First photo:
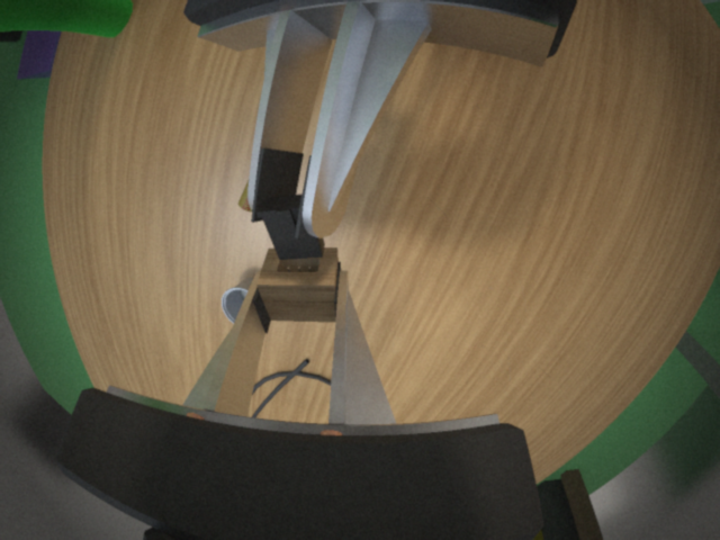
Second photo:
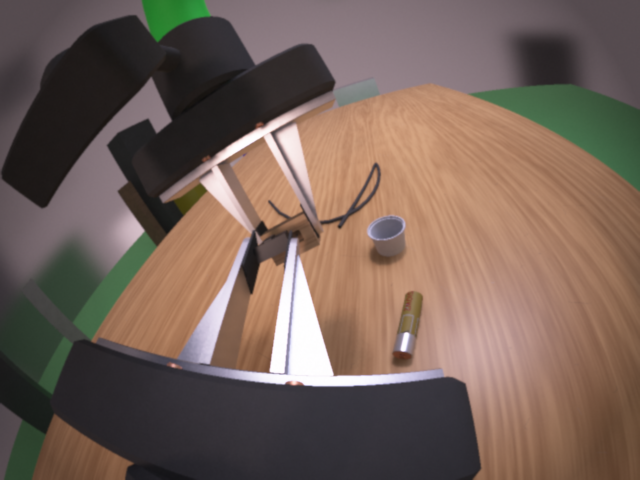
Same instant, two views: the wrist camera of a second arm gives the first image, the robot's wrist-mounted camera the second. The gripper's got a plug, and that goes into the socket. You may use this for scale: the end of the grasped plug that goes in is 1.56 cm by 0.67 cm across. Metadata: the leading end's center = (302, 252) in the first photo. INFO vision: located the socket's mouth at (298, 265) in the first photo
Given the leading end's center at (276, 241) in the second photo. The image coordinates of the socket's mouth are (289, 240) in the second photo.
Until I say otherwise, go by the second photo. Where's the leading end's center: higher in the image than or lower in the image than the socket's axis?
Higher
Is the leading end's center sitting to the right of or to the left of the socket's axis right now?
Left
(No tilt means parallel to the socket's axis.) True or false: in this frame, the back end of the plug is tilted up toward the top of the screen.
True
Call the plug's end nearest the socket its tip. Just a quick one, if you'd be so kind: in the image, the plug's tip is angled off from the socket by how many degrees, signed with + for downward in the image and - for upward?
+4°
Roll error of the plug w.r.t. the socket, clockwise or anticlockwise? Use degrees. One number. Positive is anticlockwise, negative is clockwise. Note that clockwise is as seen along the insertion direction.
-1
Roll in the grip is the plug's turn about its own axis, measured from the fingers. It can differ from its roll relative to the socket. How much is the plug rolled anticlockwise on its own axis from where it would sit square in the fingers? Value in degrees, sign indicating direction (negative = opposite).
27
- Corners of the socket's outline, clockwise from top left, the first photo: (279, 258), (320, 258), (318, 272), (276, 272)
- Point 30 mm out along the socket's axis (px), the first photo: (284, 197)
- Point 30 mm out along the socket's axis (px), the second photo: (281, 256)
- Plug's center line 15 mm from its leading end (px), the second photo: (273, 246)
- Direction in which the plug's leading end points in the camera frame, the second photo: [-0.05, -0.15, 0.99]
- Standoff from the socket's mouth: 11 mm
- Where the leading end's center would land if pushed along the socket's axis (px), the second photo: (280, 237)
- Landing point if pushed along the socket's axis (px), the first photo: (306, 273)
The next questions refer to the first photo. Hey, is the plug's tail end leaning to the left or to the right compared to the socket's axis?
Left
